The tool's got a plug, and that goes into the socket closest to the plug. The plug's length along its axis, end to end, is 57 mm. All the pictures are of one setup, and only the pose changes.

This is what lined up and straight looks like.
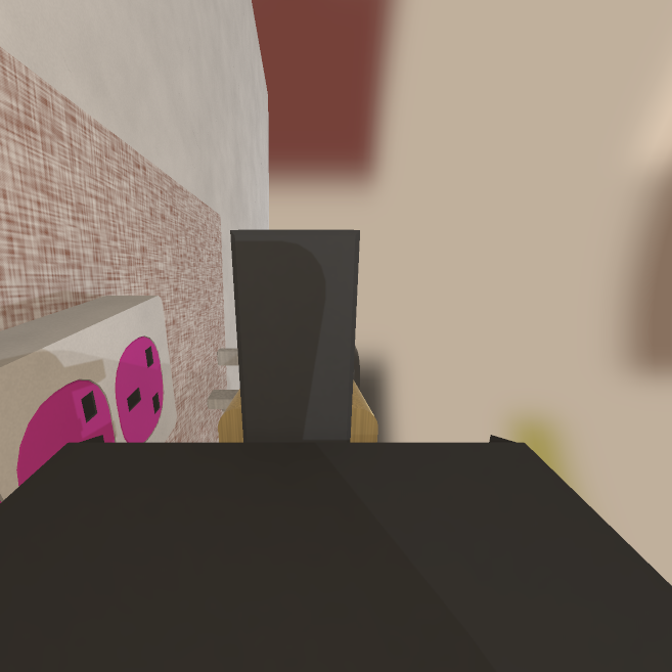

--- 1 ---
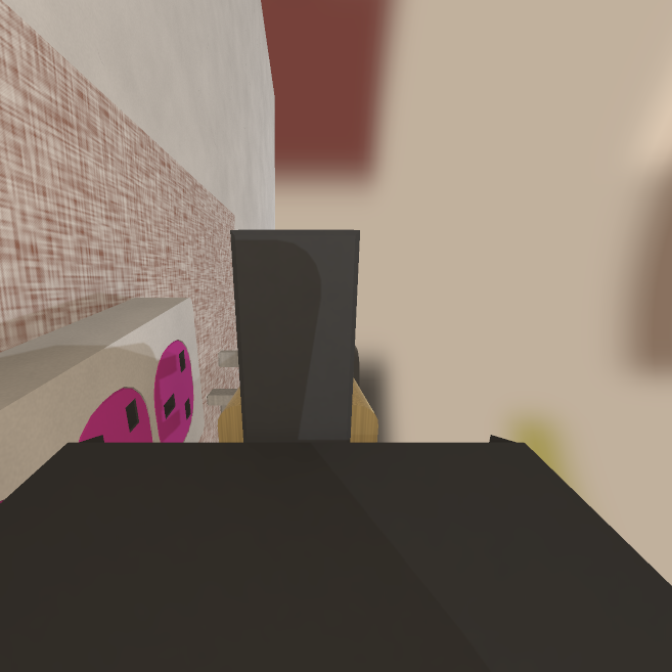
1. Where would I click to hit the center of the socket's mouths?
(177, 396)

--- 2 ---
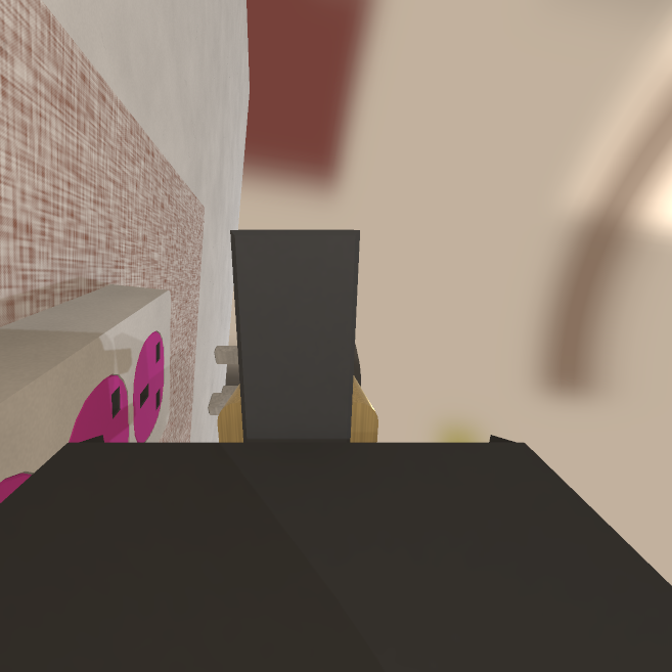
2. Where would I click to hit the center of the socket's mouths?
(150, 386)

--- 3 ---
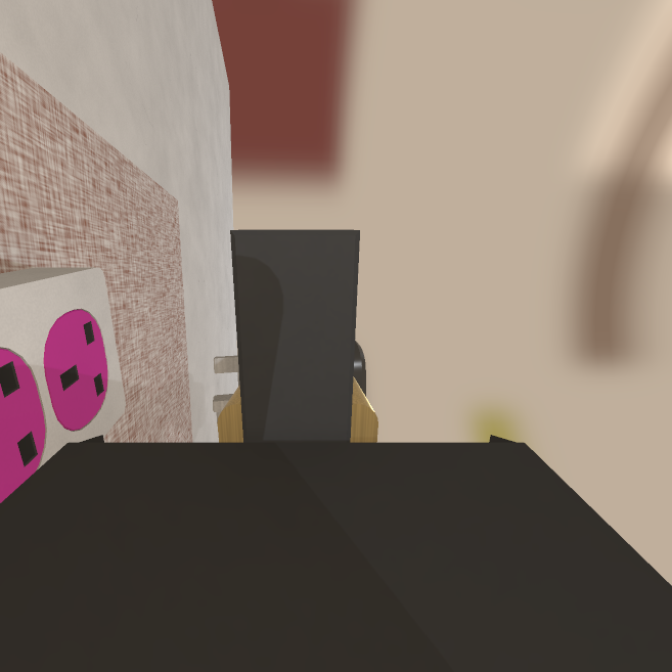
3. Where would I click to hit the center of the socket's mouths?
(81, 368)

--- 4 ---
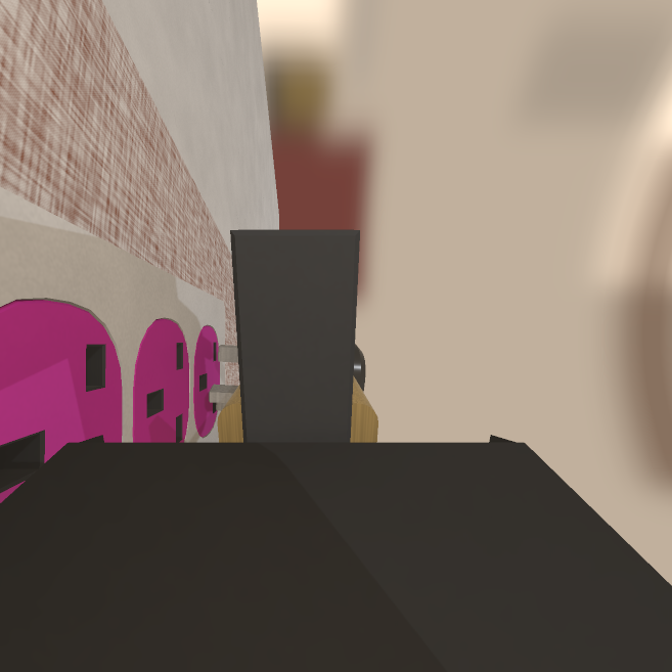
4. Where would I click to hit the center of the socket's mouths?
(208, 379)

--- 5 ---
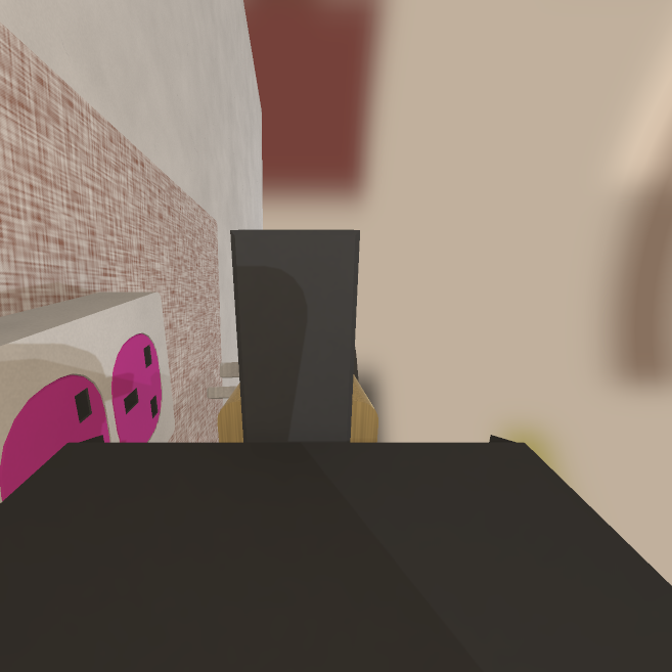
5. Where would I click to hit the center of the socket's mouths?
(140, 391)

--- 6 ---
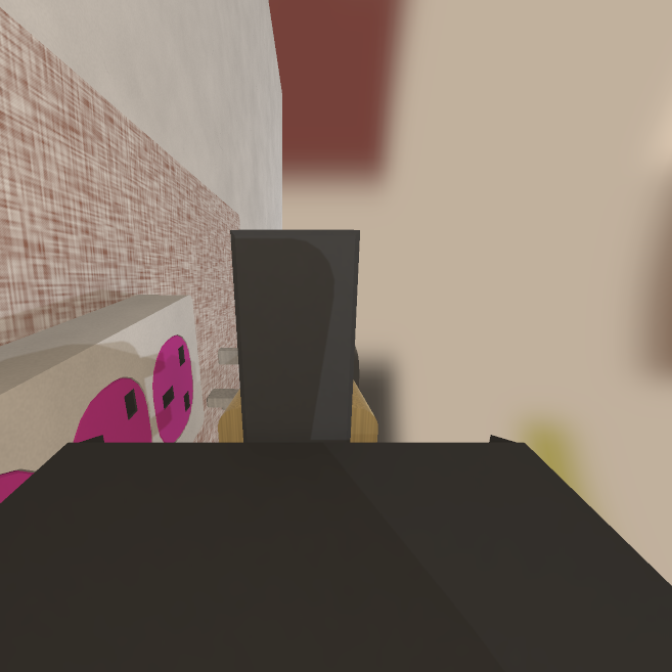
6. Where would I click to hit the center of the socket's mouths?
(176, 388)
